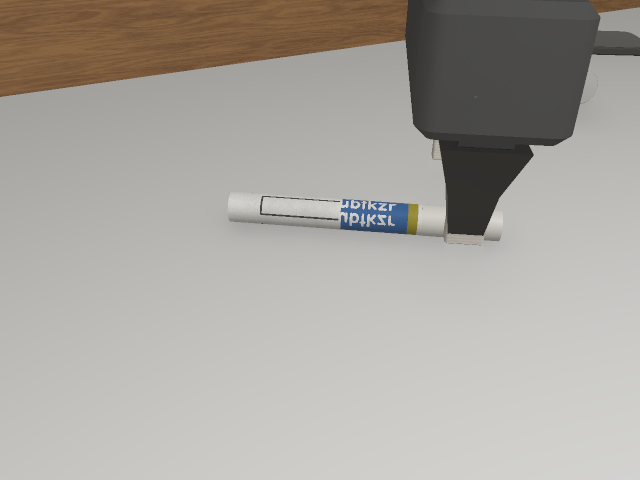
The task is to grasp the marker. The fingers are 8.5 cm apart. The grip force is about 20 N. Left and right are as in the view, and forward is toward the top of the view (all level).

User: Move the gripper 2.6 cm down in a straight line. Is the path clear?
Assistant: No
